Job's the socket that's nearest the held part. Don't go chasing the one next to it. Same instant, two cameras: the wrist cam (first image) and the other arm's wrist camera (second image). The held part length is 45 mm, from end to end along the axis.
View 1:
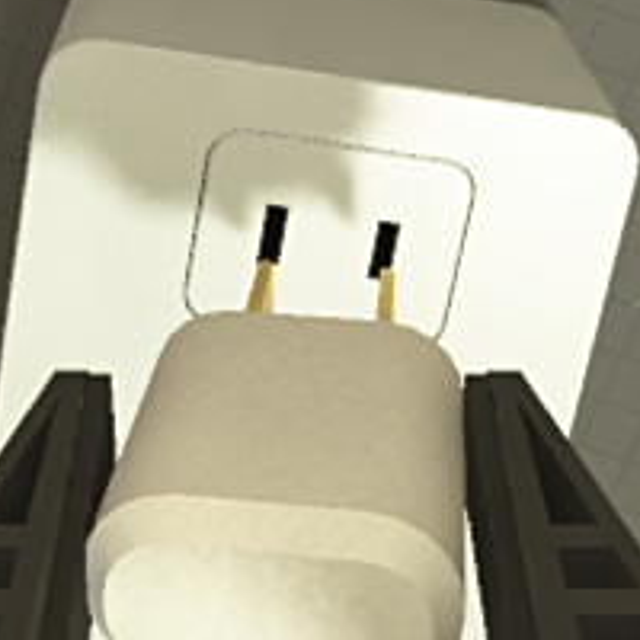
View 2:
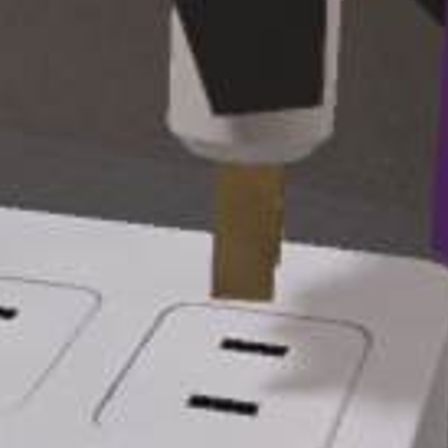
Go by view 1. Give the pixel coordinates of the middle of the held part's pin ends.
(327, 290)
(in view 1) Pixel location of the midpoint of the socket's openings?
(328, 243)
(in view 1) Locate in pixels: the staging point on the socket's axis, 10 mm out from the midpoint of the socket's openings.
(334, 292)
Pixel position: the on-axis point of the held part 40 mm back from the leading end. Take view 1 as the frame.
(274, 573)
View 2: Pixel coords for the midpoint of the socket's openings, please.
(239, 375)
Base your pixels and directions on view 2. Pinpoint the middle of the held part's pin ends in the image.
(246, 282)
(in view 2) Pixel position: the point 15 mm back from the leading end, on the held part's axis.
(253, 139)
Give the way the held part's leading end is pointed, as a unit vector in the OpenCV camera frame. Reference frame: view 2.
[-0.05, 0.96, 0.27]
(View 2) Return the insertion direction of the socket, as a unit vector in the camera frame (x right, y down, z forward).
[-0.02, 0.91, 0.41]
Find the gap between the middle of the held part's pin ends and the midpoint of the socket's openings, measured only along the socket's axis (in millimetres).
11 mm
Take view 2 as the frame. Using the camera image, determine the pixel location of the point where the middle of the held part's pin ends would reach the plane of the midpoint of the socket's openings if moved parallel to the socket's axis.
(245, 372)
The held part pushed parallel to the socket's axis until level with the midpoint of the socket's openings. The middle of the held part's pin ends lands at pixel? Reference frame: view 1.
(321, 238)
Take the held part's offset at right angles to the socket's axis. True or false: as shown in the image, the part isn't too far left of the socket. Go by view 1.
False
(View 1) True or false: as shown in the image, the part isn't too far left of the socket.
False
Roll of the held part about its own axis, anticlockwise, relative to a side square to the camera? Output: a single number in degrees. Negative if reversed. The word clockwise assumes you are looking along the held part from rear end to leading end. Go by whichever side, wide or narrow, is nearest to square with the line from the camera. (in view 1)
9
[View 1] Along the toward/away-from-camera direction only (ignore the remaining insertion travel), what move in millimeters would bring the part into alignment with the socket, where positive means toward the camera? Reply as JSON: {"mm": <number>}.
{"mm": -1}
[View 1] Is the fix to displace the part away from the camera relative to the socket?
Yes
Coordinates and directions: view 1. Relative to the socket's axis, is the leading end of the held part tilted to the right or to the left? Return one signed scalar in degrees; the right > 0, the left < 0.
9
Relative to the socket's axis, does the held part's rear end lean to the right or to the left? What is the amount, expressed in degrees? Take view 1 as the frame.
Left, 9°
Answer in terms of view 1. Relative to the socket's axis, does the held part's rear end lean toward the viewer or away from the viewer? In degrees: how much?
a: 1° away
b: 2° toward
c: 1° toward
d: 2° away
b
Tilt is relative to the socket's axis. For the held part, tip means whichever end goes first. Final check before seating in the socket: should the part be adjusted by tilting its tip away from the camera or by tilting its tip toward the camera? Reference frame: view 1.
It should be adjusted by tilting its tip 2° toward the camera.
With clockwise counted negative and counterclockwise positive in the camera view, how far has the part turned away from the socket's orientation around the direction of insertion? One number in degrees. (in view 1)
+10°
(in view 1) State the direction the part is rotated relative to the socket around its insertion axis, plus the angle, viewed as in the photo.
counterclockwise, 10°
